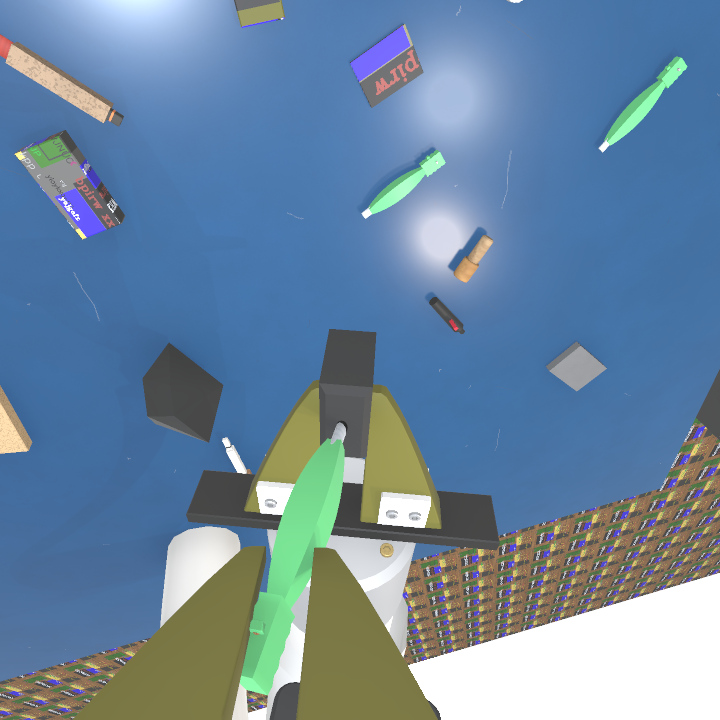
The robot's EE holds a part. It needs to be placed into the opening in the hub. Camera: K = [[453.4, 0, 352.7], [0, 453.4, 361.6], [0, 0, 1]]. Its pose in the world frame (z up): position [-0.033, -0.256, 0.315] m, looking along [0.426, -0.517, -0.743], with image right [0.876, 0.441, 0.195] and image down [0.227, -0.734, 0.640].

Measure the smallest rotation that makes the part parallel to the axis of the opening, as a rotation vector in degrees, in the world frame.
[-3, 9, 0]
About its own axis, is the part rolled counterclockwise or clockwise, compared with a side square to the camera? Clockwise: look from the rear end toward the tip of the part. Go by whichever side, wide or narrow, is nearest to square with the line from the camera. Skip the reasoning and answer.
Counterclockwise
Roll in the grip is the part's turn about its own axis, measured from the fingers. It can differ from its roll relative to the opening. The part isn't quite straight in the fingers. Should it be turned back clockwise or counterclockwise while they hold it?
It should be turned back clockwise, 14 degrees.
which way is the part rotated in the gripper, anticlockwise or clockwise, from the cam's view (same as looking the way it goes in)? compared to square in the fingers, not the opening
anticlockwise
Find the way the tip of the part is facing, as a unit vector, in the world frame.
[0.39, 0.19, -0.90]
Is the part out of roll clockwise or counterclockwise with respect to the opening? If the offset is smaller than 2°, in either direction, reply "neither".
Counterclockwise
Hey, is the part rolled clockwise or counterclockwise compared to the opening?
Counterclockwise
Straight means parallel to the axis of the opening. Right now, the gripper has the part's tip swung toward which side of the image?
Right
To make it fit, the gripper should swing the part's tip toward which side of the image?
Left
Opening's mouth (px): (341, 427)
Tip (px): (341, 428)
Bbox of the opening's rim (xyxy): [336, 421, 347, 433]
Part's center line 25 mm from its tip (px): (310, 513)
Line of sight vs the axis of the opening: 50°
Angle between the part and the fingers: 24°
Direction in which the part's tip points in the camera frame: [0.25, -0.63, 0.74]
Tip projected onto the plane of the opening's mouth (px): (341, 427)
